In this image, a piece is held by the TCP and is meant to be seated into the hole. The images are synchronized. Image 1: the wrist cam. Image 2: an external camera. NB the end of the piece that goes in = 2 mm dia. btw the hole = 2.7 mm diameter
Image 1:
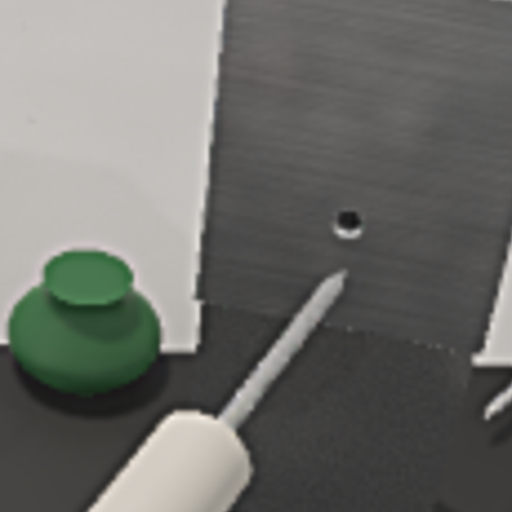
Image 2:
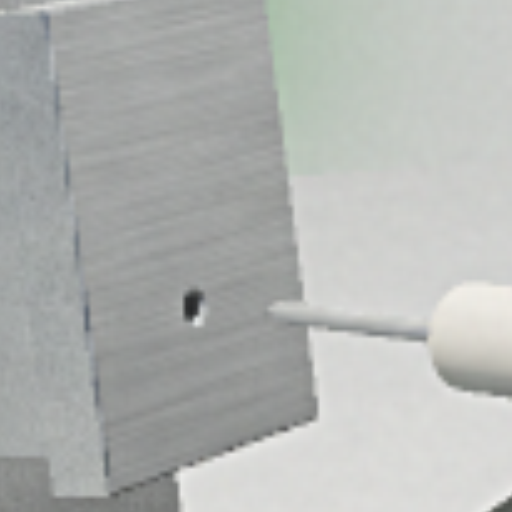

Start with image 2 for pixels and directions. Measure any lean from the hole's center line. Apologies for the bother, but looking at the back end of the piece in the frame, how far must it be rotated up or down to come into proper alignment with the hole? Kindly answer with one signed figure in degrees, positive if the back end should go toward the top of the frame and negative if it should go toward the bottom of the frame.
+5°
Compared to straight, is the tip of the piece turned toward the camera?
No
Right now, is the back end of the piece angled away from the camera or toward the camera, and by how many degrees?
Toward the camera, 17 degrees
